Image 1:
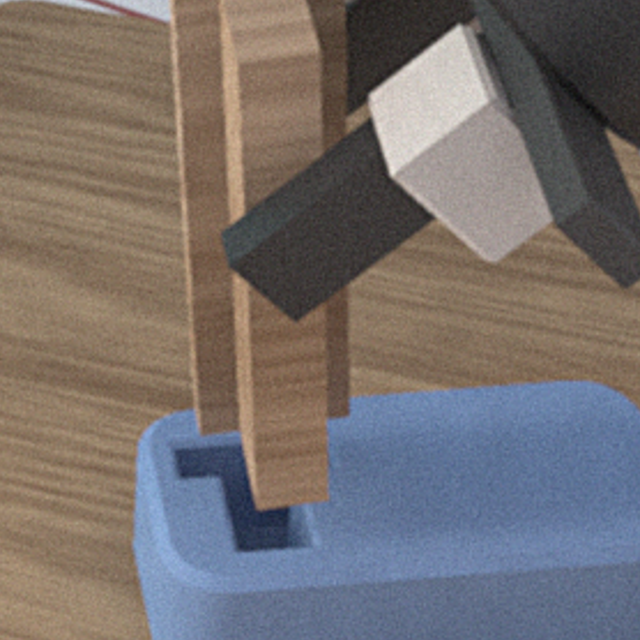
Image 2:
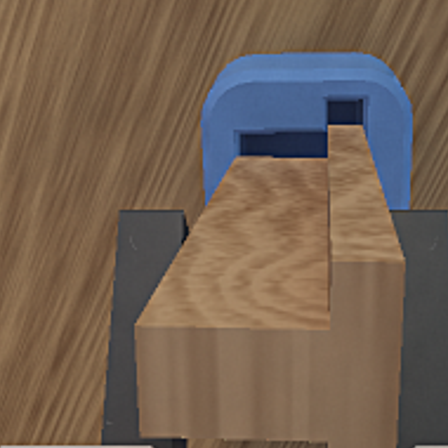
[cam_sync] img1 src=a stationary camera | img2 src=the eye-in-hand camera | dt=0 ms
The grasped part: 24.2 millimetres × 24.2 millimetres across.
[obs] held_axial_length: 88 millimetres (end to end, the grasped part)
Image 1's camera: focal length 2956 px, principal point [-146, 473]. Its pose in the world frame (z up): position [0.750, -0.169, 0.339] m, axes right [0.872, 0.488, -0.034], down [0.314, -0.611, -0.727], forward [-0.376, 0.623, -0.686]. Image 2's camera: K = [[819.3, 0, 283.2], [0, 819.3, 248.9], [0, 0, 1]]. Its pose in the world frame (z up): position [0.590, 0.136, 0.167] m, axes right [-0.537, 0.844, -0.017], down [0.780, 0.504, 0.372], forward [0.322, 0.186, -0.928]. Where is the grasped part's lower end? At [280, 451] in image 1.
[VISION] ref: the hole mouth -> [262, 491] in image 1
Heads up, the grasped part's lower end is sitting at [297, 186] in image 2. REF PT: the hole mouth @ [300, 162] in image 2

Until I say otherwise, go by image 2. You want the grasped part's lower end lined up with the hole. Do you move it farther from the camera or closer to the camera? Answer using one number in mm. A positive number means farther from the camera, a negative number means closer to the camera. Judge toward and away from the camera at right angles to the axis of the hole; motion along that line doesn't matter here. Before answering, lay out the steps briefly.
Image 2: tip at [297, 186], hole at [300, 162]
Image 1: tip at [280, 451], hole at [262, 491]
Let g be the gap along the axis, d the offset away from image 2's camera, and s the offset to the right in image 2
s ≈ -0.6 mm
In image 2 it looks 4.6 mm out along the axis: 0.27 g + 0.96 d + 0.01 s = 4.6
In image 1 it looks 6.6 mm out along the axis: 0.73 g + 0.15 d + 0.67 s = 6.6
Solving: g = 9.1 mm, d = 2.2 mm
=> -2.2
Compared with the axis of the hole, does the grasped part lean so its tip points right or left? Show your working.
Tip at [297, 186]
50 mm back along its center line: [286, 262]
If it were straight, that would be at [297, 294]
The difference has a component of 11.1 px left
At about 7.26 px/mm, that's 11.1 / 7.26 = 1.5 mm
Its tail end leans asin(1.5 / 50) = 2° that way, so its tip points right
=> right
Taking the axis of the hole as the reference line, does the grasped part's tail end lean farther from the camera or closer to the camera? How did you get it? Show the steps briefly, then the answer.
If it were straight, the grasped part would be seen about 17° from end-on
It's seen about 12° from end-on
Its tail end leans 17 - 12 = 5° closer to the camera, so its tip points farther from the camera
=> closer
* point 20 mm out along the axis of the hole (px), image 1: [270, 399]
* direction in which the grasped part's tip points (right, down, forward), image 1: [0.13, 0.70, 0.71]
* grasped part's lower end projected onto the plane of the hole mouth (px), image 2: [297, 172]
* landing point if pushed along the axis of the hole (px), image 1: [276, 492]
